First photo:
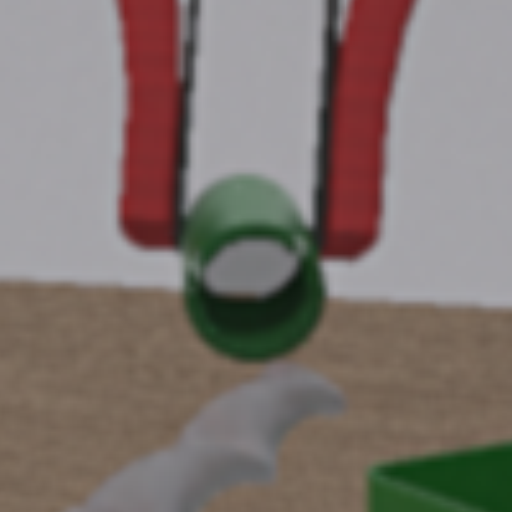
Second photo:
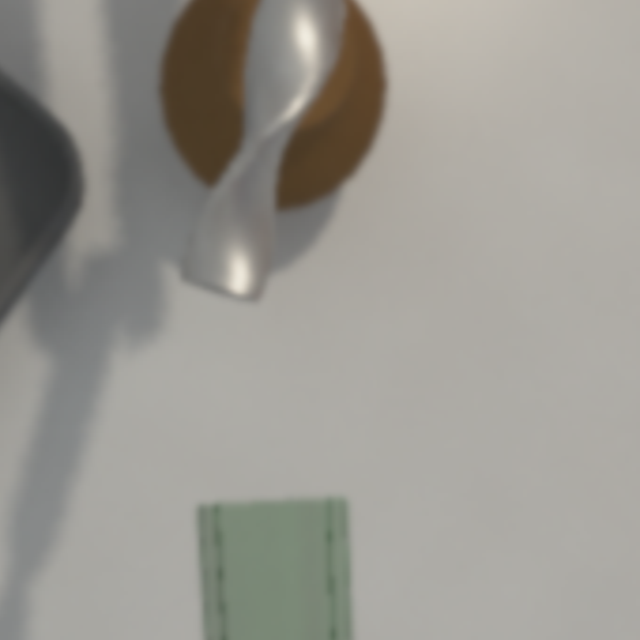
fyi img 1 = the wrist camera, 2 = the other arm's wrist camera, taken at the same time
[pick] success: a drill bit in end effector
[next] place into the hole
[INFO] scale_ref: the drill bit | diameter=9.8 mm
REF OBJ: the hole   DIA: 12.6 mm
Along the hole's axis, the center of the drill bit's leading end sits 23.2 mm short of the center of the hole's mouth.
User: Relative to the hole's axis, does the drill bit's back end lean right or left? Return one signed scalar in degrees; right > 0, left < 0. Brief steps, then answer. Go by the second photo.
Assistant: Leading end at (219, 290)
20 mm back along its center line: (274, 108)
If it were straight, that would be at (209, 97)
The difference has a component of 64.7 px right
At about 9.21 px/mm, that's 64.7 / 9.21 = 7.0 mm
Its back end leans asin(7.0 / 20) = 20° that way, so its leading end points left
So: 20
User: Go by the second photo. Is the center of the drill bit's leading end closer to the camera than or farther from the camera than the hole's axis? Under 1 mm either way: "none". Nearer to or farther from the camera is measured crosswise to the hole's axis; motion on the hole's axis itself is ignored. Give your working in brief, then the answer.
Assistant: The second photo: leading end at (219, 290), hole at (272, 500)
The first photo: leading end at (305, 389), hole at (254, 294)
Let g be the gap along the axis, d the offset away from the second photo's camera, and s the offset to the right in the second photo
s ≈ -4.7 mm
In the second photo it looks 23.2 mm out along the axis: 1.0 g = 23.2
In the first photo it looks 10.8 mm out along the axis: 0.21 g + 0.95 d - 0.22 s = 10.8
Solving: g = 23.2 mm, d = 5.2 mm
So: farther
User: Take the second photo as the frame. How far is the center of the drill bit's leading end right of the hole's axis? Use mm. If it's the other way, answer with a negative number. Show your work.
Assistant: Leading end at (219, 290), hole at (272, 500)
Gap along the axis ≈ 23.2 mm
Pushed straight in, it lands at (230, 502)
Its miss has a component of 41.6 px left
Scale that way ≈ 8.89 px/mm
Offset = 41.6 / 8.89 = 4.7 mm
So: -4.7
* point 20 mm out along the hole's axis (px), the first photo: (262, 333)
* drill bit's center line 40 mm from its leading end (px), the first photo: (170, 502)
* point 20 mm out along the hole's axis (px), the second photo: (263, 312)
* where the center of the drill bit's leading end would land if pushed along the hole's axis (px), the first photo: (293, 338)
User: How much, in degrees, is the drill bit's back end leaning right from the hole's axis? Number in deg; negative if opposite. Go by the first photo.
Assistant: -21
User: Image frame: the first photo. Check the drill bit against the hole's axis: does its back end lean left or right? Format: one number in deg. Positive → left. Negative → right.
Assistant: 21
